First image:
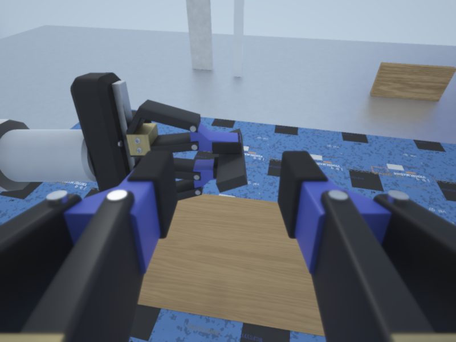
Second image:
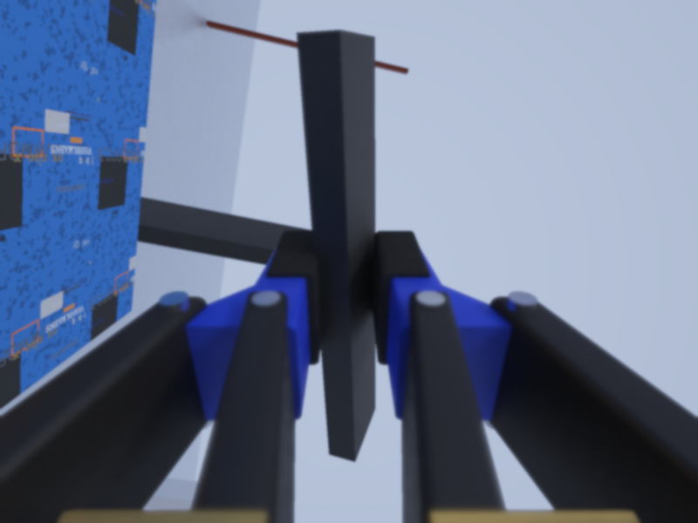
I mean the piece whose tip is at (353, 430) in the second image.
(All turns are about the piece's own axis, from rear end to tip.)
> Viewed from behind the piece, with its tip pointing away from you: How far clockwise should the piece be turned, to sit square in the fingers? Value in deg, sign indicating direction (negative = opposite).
-19.4
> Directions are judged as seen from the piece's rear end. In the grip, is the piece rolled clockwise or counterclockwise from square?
Clockwise
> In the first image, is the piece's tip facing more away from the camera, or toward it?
Toward
